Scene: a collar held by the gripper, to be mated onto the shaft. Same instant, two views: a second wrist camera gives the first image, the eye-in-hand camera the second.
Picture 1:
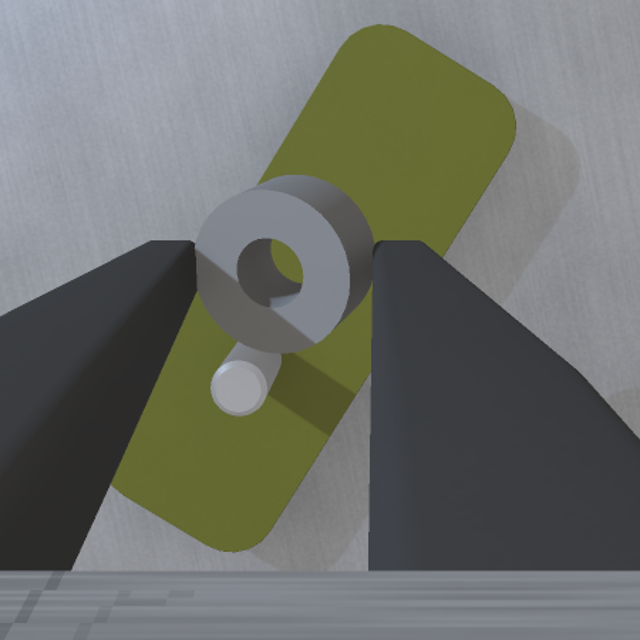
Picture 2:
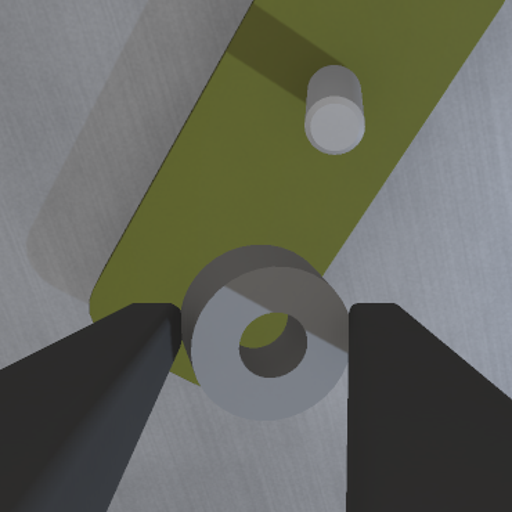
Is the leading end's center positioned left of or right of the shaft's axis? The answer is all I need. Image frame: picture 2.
Left

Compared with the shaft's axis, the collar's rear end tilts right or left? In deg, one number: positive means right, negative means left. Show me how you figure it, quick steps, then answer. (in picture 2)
Leading end at x=256, y=317
10 mm back along its center line: x=269, y=339
If it were straight, that would be at x=251, y=348
The difference has a component of 17.4 px right
At about 6.68 px/mm, that's 17.4 / 6.68 = 2.6 mm
Its rear end leans asin(2.6 / 10) = 15° that way, so its leading end points left
Final answer: 15

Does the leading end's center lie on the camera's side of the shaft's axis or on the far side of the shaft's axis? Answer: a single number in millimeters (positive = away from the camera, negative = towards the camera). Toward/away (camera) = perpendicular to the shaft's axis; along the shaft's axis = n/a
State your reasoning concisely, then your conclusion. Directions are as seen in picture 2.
Picture 2: leading end at x=256, y=317, shaft at x=334, y=127
Picture 1: leading end at x=301, y=251, shaft at x=238, y=389
Let g be the gap along the axis, d the offset away from picture 2's camera, and s the offset to the right in picture 2
s ≈ -10.0 mm
In picture 2 it looks 29.8 mm out along the axis: 0.29 g + 0.95 d + 0.1 s = 29.8
In picture 1 it looks -22.9 mm out along the axis: 0.3 g - 0.86 d + 0.4 s = -22.9
Solving: g = 16.0 mm, d = 27.5 mm
Final answer: 27.5

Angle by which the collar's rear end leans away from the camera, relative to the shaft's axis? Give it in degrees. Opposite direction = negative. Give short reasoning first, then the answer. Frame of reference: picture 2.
Leading end at x=256, y=317
10 mm back along its center line: x=269, y=339
If it were straight, that would be at x=251, y=348
The difference has a component of 9.1 px towards the camera
At about 5.81 px/mm, that's 9.1 / 5.81 = 1.6 mm
Its rear end leans asin(1.6 / 10) = 9° that way, so its leading end points away from the camera
Final answer: -9
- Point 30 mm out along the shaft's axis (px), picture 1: x=204, y=445
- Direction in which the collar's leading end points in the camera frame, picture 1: [0.30, -0.21, 0.93]
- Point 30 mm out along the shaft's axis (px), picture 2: x=335, y=191
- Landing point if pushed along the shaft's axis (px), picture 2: x=262, y=274
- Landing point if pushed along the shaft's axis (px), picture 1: x=310, y=239

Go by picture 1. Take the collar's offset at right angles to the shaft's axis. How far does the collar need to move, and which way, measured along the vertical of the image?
26.4 mm toward the bottom

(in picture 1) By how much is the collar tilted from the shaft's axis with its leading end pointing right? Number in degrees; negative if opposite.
16
